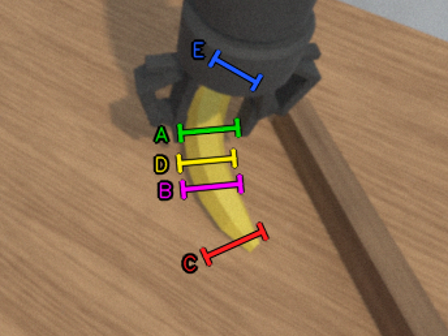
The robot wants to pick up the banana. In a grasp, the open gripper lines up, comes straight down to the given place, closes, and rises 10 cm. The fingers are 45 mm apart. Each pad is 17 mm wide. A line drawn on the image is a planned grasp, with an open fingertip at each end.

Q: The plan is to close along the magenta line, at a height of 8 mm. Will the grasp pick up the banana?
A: Yes
